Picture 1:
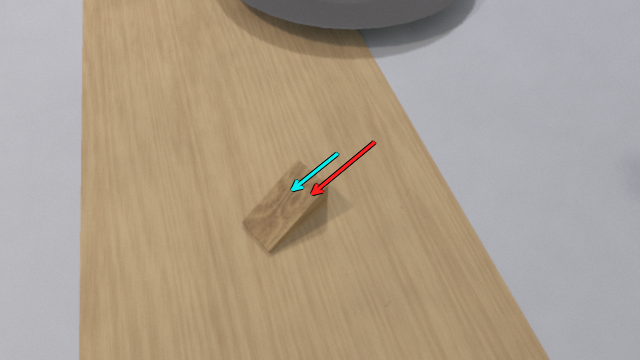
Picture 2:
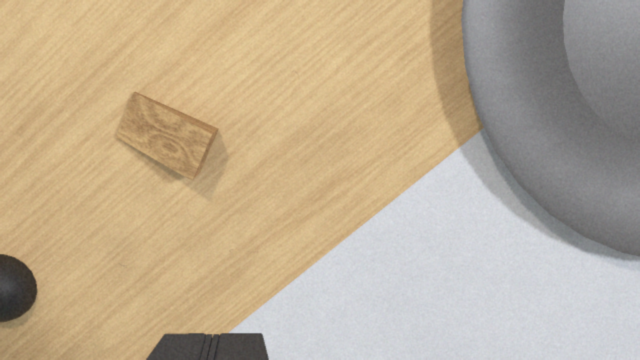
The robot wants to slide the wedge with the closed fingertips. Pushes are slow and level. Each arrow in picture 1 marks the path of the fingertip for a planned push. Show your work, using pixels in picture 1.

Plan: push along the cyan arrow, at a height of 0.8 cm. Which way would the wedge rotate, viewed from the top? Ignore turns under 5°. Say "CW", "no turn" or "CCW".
Center of mass: [292, 202]
Path: [336, 154] to [293, 189]
Looking along the push, its line passes 0.5 cm right of the center of mass.
Pushing on the right turns it counterclockwise.
Answer: CCW
